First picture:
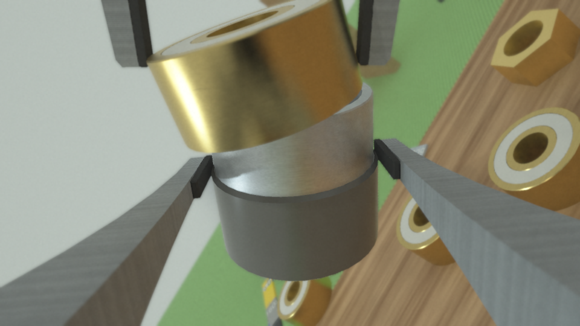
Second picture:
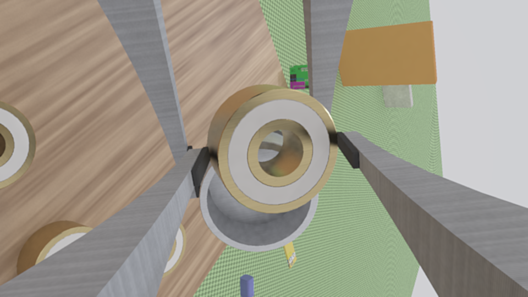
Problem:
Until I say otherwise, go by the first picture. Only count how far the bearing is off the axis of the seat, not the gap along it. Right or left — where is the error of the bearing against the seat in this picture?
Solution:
Left
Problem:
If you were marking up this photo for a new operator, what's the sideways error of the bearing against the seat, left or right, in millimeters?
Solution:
Left, 4.7 mm
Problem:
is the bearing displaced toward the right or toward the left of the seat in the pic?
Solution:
toward the left
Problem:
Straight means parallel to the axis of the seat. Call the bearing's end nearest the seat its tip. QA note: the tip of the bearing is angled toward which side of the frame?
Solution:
Right
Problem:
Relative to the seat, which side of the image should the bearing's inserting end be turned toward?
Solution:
Left
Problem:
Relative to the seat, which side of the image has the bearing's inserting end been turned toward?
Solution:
Right
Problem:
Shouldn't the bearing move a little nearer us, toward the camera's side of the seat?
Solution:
No
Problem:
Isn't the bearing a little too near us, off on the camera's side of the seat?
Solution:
Yes
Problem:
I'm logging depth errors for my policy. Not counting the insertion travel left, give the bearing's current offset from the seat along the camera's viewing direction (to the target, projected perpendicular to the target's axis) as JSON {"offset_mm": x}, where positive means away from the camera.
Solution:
{"offset_mm": -27.5}
